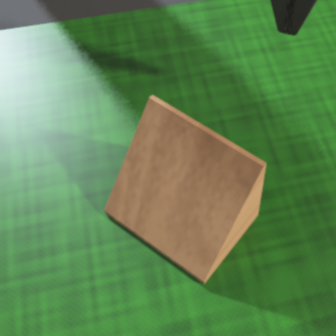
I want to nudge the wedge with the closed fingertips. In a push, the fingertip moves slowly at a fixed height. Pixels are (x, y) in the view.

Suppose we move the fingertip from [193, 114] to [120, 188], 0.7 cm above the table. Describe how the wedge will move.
It slides, and turns counterclockwise by about 50° (seen from above).
